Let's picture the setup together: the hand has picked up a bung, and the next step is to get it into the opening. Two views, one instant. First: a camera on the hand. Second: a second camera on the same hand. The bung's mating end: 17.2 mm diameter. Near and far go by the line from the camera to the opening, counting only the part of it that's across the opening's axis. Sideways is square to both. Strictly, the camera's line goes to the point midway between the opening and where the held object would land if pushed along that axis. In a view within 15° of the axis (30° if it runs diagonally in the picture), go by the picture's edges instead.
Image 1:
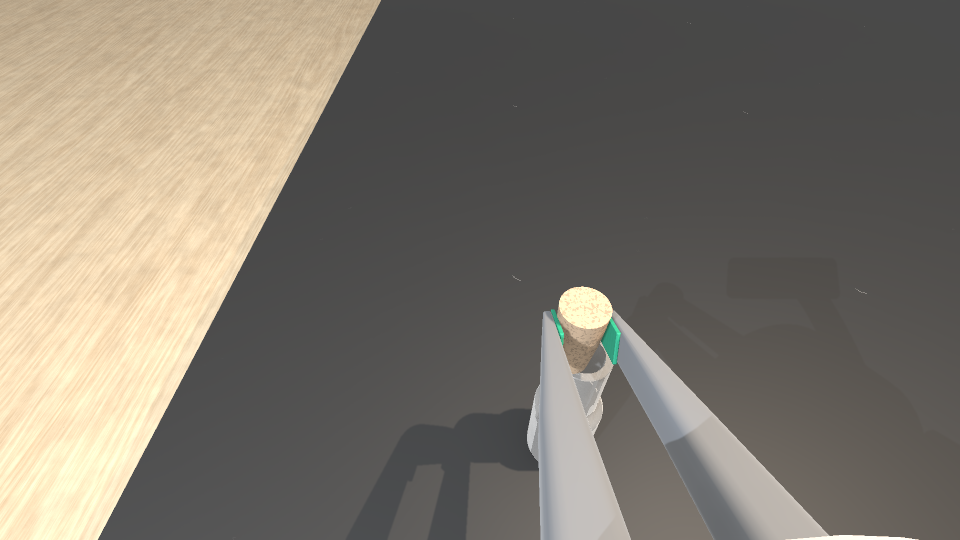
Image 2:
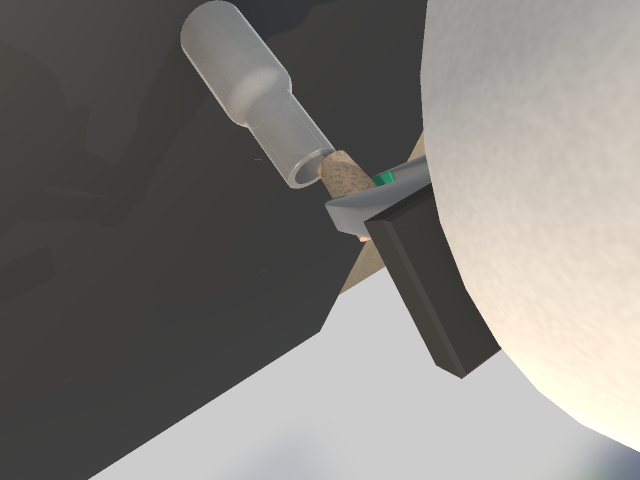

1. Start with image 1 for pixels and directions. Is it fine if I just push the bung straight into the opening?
No. Move the bung 4.8 mm to the right and 6.0 mm away from the viewer. Then guide it straight in.
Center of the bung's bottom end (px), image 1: (570, 358)
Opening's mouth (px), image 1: (584, 354)
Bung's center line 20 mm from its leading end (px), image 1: (578, 329)
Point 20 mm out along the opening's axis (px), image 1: (593, 326)
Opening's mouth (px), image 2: (313, 169)
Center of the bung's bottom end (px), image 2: (331, 162)
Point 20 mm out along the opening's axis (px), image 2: (340, 206)
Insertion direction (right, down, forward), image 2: [-0.55, -0.78, 0.29]
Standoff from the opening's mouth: 3.0 mm
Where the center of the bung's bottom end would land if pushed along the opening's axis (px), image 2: (327, 157)
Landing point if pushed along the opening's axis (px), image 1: (568, 362)
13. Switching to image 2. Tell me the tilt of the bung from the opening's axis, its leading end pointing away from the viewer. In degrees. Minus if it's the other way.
0
